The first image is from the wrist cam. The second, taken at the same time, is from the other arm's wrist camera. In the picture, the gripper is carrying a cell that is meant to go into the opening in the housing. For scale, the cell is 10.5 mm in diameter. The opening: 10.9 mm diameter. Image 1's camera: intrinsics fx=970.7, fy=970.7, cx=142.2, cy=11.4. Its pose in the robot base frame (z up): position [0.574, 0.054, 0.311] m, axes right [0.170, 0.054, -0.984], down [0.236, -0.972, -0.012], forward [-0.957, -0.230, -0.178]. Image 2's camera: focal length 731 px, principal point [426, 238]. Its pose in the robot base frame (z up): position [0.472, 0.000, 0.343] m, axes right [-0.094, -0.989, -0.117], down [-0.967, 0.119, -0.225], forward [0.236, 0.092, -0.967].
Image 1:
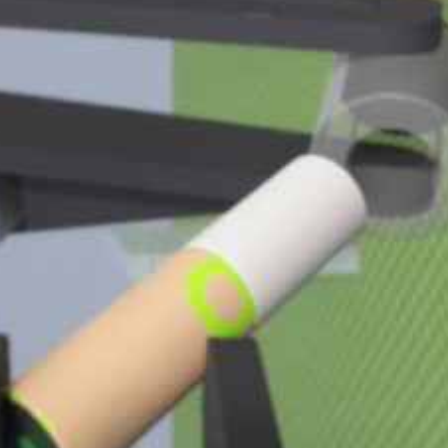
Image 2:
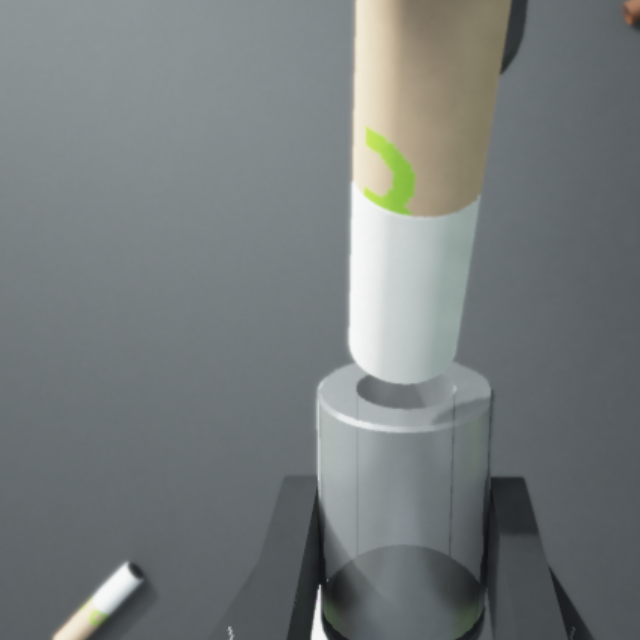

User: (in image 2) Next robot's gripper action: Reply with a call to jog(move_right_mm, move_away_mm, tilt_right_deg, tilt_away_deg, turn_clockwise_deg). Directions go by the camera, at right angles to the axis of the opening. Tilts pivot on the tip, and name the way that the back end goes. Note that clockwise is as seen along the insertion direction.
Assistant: jog(0.3, 6.7, -3, 27, 0)
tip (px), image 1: [326, 196]
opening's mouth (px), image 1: [392, 170]
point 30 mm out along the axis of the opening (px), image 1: [375, 339]
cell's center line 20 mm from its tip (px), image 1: [214, 293]
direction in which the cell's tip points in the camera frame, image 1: [0.68, -0.35, 0.65]
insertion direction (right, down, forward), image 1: [0.28, -0.36, 0.89]
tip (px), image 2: [403, 344]
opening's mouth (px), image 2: [406, 387]
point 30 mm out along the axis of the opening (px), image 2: [409, 110]
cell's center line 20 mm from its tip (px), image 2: [418, 178]
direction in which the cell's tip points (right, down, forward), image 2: [-0.08, 0.77, 0.63]
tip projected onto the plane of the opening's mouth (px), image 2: [402, 414]
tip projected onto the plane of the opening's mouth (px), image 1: [333, 163]
